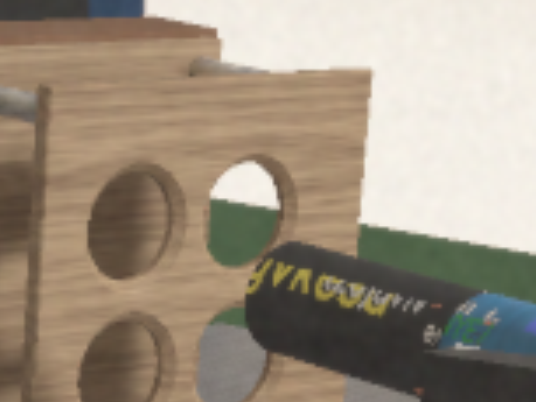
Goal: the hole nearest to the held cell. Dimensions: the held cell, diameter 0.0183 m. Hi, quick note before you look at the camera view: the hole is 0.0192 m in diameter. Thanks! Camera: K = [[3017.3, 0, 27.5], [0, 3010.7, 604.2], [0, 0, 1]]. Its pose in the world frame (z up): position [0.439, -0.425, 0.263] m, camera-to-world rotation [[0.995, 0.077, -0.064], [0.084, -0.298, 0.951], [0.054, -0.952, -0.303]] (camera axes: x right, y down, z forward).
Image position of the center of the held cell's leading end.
(285, 296)
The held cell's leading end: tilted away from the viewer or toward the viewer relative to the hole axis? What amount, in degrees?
0°
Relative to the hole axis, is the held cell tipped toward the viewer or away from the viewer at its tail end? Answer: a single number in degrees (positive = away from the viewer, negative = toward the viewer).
0
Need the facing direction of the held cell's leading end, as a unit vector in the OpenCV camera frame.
[-0.61, -0.27, 0.75]
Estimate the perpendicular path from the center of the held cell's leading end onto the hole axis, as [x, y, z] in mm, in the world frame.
[2.9, 2.6, 3.2]
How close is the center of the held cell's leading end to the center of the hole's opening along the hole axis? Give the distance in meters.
0.0427 m
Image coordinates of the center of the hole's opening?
(136, 228)
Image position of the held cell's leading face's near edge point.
(245, 285)
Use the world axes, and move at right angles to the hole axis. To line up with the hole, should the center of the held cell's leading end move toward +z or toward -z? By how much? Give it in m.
+z, 0.0032 m
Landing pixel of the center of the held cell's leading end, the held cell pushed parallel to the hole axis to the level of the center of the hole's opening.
(117, 248)
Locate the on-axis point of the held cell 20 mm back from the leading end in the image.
(371, 321)
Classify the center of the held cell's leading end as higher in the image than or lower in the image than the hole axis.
Lower
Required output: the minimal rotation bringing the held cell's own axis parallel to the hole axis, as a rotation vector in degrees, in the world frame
[0, 0, 0]
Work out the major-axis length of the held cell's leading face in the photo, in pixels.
114 px
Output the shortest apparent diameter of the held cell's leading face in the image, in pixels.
81 px
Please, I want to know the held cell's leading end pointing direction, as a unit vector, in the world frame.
[-0.67, 0.74, 0.00]
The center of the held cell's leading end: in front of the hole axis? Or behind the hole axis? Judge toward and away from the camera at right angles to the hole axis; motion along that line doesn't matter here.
In front
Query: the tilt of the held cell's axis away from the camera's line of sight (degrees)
44°
